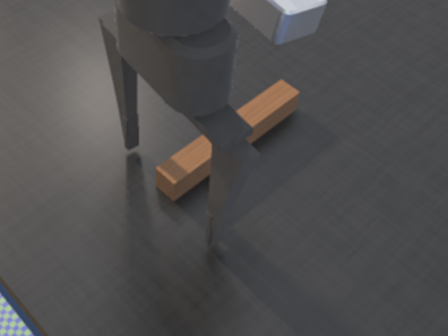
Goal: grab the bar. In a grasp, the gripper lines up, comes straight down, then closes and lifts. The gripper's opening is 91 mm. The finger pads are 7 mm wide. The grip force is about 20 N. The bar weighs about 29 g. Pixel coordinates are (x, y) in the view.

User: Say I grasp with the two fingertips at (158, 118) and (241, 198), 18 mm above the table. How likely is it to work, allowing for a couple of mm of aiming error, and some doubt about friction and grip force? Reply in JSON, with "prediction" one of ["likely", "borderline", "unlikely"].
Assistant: {"prediction": "borderline"}
